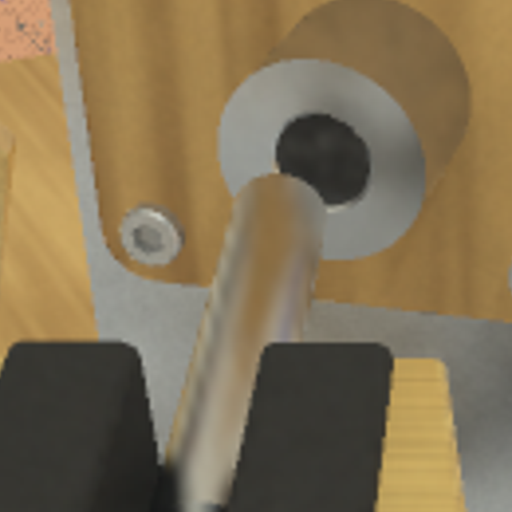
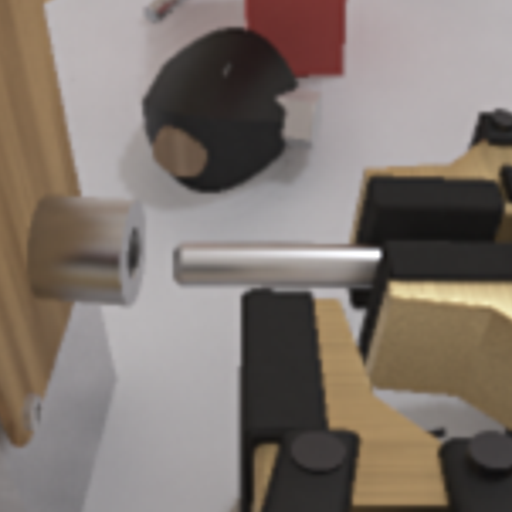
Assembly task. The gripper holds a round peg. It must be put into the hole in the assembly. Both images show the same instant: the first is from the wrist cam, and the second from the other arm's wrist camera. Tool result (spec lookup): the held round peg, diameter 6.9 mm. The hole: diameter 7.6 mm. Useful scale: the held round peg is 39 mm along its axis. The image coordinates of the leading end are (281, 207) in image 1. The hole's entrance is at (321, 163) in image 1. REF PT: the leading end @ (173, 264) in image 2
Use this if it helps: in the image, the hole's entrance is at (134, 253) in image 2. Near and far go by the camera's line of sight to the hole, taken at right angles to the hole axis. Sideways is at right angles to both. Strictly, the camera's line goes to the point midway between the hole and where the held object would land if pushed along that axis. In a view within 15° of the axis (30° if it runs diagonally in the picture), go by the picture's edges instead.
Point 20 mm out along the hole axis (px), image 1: (231, 282)
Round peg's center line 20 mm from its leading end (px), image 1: (244, 367)
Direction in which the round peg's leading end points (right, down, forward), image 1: [0.00, -0.64, 0.77]
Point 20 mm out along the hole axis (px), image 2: (261, 262)
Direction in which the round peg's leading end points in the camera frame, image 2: [-1.00, 0.00, -0.08]
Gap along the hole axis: 6.5 mm
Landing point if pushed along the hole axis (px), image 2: (133, 261)
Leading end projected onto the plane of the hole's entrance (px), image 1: (308, 171)
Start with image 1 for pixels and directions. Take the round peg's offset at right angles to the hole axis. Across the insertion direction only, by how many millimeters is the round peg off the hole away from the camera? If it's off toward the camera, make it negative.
+1.3 mm
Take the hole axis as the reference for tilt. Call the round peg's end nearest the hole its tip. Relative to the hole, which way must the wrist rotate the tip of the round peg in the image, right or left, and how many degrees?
Right, 12 degrees
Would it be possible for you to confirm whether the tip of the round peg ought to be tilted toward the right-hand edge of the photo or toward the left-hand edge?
It ought to be tilted toward the right-hand edge.
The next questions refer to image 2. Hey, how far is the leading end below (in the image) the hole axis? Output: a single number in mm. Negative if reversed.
1.3
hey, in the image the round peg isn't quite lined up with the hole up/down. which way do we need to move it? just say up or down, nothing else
up
